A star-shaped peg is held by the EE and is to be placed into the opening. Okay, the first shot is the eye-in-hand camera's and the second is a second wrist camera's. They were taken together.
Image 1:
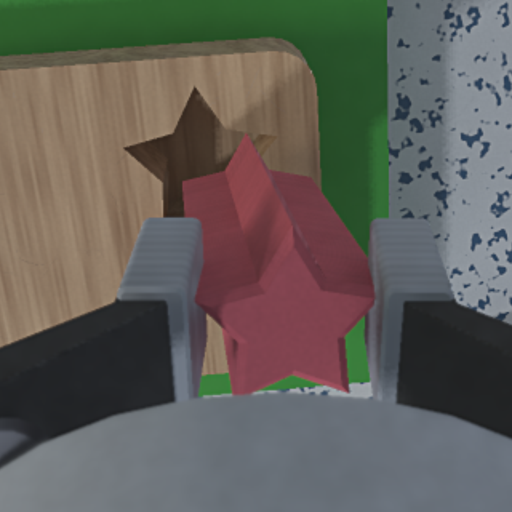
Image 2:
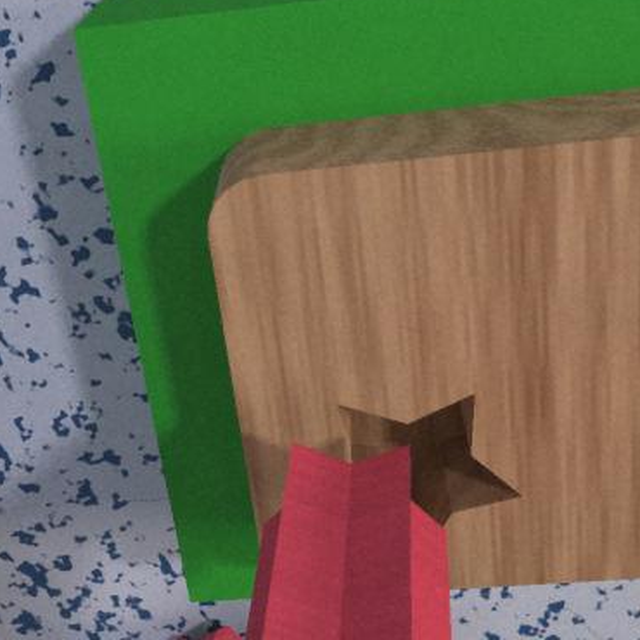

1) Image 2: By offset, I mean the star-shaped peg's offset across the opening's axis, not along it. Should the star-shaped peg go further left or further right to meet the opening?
right

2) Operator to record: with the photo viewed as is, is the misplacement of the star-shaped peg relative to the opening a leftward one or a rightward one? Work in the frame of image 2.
Leftward

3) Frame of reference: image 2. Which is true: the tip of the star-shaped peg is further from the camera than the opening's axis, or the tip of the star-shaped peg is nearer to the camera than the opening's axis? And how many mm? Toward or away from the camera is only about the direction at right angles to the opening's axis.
4.2 mm nearer

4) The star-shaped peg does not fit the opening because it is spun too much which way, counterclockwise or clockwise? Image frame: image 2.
clockwise

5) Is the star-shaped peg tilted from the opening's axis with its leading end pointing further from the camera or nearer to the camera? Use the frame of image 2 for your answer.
nearer

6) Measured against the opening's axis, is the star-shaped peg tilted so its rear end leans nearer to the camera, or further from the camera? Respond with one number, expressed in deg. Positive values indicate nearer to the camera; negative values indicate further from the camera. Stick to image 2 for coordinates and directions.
-3

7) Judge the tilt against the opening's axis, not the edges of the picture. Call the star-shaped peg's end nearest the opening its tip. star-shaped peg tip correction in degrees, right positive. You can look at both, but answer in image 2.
-4

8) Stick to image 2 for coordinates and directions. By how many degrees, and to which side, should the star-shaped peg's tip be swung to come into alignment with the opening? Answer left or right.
4 degrees, left
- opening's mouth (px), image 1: [203, 166]
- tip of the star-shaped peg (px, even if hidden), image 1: [246, 198]
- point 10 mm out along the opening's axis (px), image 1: [201, 180]
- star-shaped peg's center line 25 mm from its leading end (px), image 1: [260, 235]
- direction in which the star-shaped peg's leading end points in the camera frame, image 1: [-0.14, -0.34, 0.93]
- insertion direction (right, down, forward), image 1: [-0.07, -0.40, 0.91]
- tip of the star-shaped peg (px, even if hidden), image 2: [353, 499]
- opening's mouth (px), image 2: [412, 475]
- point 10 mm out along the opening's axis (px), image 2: [418, 519]
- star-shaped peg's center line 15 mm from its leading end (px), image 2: [348, 580]
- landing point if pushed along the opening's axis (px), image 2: [351, 455]
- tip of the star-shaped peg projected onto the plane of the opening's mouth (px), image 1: [245, 183]

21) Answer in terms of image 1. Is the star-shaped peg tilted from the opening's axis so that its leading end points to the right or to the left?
left

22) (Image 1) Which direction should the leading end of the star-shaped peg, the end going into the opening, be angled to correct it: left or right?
right
